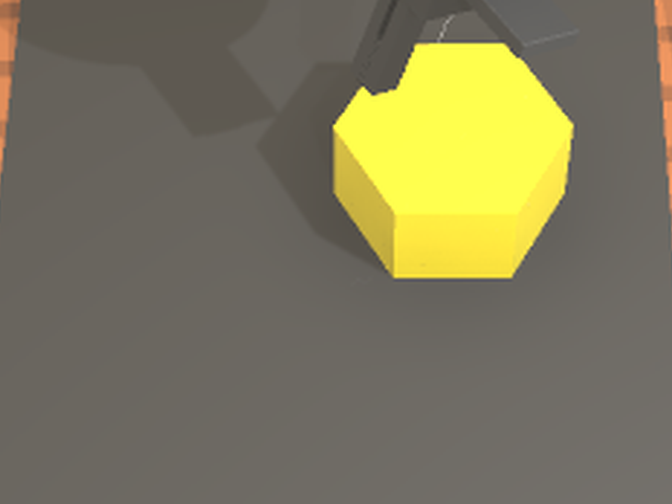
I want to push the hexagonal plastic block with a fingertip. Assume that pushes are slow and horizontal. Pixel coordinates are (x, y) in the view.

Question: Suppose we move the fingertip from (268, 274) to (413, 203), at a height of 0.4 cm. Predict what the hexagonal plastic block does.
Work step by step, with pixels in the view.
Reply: In the view, it goes mostly right.
The center of mass is at (451, 160). Projected to the push's height, it's at (450, 186).
The push's line passes through the center of mass.
Pushing right, through the center of mass, slides it with almost no turn.
Answer: It slides along with almost no turn.
